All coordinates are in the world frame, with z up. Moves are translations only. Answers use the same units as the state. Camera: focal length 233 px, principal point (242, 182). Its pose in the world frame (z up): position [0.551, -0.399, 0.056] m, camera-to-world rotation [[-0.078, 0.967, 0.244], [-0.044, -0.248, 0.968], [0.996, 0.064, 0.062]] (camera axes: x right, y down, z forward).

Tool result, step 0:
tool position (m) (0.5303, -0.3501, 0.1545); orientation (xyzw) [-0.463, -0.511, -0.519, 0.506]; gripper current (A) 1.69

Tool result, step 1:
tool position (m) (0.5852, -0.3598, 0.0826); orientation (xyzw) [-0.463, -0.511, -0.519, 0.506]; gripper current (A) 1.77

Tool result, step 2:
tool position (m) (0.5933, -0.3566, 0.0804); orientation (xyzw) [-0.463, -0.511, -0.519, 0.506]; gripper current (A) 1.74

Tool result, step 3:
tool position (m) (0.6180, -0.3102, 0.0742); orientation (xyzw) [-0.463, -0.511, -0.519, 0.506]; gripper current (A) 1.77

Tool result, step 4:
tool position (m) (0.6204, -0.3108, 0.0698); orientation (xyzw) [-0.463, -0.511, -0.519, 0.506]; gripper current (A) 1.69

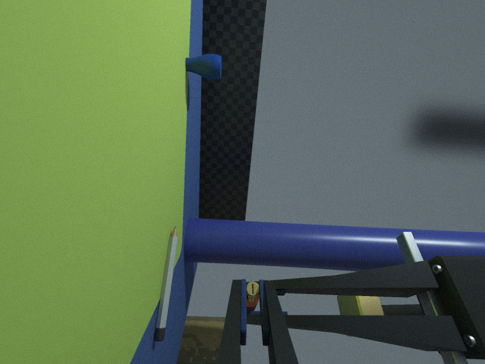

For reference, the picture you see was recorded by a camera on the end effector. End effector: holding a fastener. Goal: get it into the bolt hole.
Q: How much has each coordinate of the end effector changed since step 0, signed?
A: (0.0901, 0.0393, -0.0847)

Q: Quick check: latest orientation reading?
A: [-0.463, -0.511, -0.519, 0.506]

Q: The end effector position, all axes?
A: (0.6204, -0.3108, 0.0698)

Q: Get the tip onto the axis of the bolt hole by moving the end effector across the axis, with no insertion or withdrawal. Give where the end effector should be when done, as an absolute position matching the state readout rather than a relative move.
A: (0.6193, -0.3094, 0.0697)
